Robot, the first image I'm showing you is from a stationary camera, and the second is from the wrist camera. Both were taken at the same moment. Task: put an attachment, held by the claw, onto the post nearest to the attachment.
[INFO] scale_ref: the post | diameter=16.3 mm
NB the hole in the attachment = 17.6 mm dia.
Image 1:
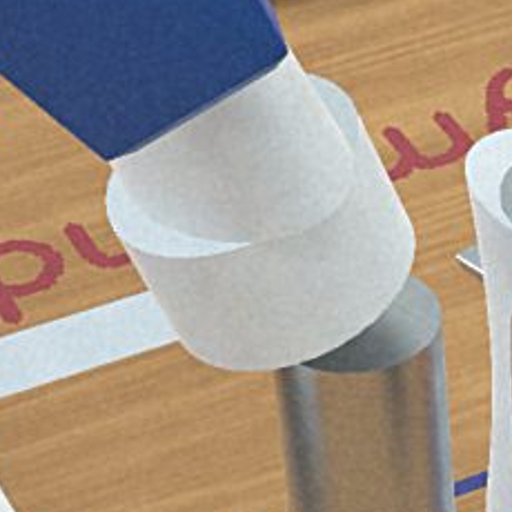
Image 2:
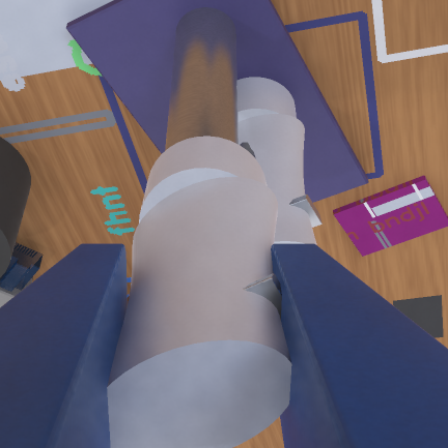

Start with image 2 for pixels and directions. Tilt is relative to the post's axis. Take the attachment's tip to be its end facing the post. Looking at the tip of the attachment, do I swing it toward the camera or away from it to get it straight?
Toward

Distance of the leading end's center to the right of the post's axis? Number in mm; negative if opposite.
1.3

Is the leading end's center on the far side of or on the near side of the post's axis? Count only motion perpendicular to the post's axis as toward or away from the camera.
near side

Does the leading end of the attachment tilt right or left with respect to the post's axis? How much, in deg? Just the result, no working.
1° right

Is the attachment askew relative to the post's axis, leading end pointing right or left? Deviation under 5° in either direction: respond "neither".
neither
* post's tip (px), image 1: (354, 318)
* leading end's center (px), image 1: (293, 278)
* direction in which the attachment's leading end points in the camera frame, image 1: [0.25, 0.65, 0.72]
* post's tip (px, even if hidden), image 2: (200, 192)
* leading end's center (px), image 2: (207, 190)
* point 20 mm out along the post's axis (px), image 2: (197, 265)
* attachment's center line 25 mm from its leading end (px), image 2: (202, 256)
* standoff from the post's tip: 4.7 mm
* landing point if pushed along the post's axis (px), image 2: (207, 174)
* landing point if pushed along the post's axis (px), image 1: (298, 318)
